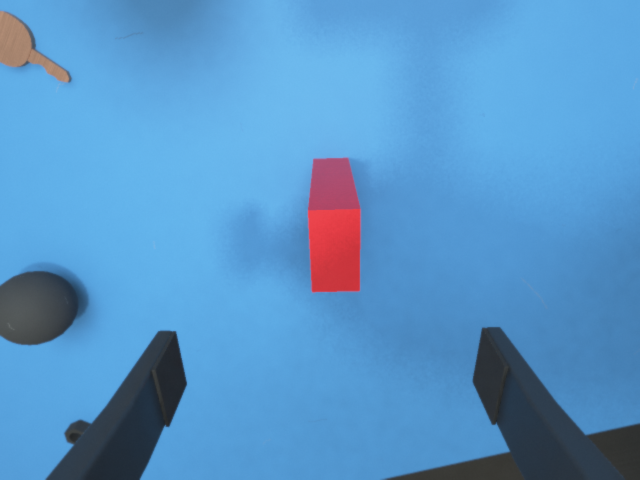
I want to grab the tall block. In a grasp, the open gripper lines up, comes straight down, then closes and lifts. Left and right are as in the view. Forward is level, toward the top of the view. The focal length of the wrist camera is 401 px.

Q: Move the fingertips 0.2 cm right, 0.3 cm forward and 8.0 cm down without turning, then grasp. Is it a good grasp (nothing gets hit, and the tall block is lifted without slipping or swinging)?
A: Yes
